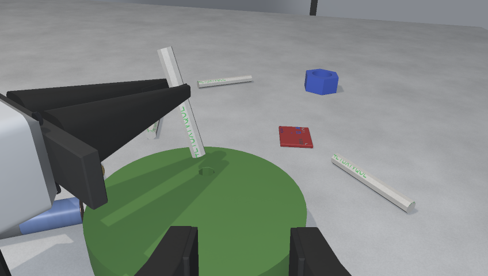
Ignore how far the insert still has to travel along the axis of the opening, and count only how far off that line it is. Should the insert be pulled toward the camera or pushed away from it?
pulled
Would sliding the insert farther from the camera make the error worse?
Yes
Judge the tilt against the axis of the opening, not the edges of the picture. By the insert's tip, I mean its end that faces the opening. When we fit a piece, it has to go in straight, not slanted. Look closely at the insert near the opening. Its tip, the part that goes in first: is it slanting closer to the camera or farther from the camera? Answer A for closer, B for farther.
A
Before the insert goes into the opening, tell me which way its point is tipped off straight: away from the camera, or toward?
Toward
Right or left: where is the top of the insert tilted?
left
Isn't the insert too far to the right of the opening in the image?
No
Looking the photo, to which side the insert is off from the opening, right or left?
Left
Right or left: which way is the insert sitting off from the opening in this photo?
left
